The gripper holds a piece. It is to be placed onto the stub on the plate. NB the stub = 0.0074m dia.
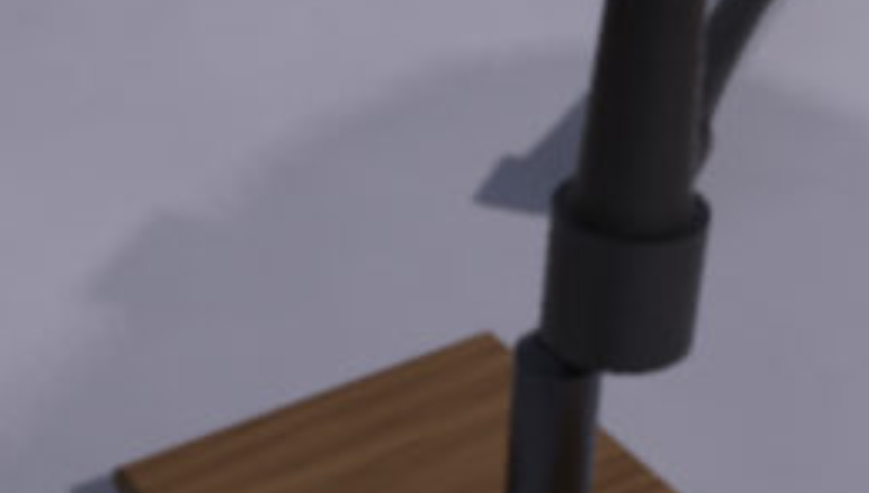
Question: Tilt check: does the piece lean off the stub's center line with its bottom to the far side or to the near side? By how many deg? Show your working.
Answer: Bottom at [615, 335]
20 mm back along its center line: [641, 113]
If it were straight, that would be at [637, 121]
The difference has a component of 8.9 px to the far side
At about 6.49 px/mm, that's 8.9 / 6.49 = 1.4 mm
Its upper end leans asin(1.4 / 20) = 4° that way, so its bottom points to the near side
Answer: 4° to the near side
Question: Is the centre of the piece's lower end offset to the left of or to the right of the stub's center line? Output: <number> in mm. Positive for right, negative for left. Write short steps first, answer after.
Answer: Bottom at [615, 335], stub at [560, 337]
Gap along the axis ≈ 0.6 mm
Pushed straight on, it lands at [614, 341]
Its miss has a component of 54.6 px right
Scale that way ≈ 12.51 px/mm
Offset = 54.6 / 12.51 = 4.4 mm
Answer: +4.4
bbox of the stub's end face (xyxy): [533, 322, 587, 353]
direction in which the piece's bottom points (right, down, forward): [-0.01, 0.87, 0.49]
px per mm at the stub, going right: 12.5
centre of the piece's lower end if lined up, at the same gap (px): [560, 332]
